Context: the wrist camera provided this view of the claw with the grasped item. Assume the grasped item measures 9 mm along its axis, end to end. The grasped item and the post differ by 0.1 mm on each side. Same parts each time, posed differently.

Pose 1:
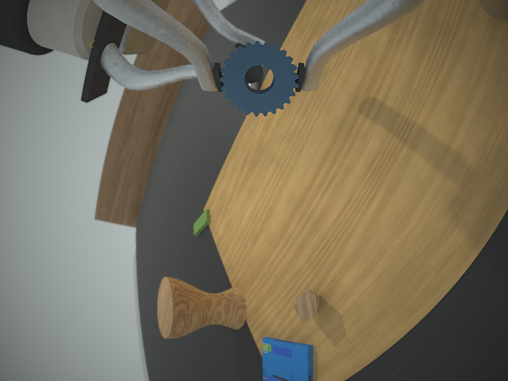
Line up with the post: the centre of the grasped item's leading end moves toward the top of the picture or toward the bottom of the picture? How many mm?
2.1 mm up
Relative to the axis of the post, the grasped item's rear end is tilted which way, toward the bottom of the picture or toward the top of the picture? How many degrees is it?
0 degrees
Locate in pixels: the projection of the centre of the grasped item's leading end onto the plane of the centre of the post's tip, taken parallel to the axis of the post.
(259, 75)

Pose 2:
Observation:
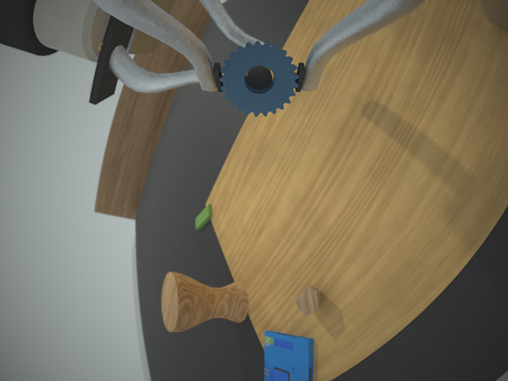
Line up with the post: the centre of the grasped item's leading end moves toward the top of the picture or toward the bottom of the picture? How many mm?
2.1 mm down
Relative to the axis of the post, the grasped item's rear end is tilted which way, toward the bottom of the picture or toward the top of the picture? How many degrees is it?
2 degrees up
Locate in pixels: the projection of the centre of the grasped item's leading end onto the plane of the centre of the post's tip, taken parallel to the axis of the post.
(259, 74)

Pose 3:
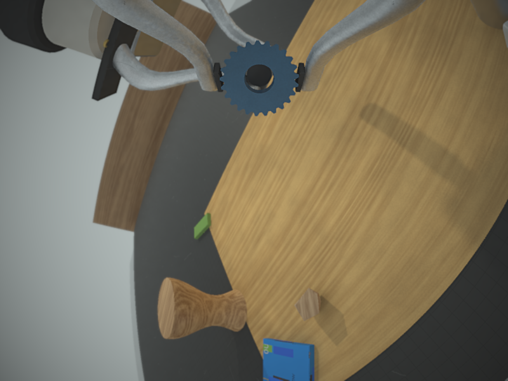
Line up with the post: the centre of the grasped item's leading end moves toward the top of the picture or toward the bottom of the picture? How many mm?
0.0 mm
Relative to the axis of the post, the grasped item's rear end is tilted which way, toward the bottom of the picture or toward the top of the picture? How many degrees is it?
0 degrees
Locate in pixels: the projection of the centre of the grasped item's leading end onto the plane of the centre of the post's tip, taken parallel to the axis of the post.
(259, 74)

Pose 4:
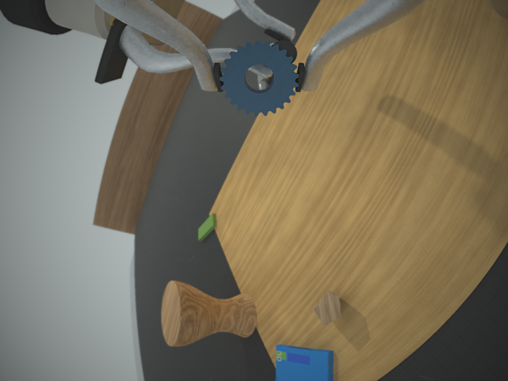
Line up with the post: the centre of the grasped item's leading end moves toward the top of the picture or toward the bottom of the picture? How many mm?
10.6 mm up
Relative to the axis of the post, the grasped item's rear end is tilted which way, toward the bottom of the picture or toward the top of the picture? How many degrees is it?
1 degree down
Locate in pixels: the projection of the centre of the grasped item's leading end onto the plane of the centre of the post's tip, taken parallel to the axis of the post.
(259, 76)
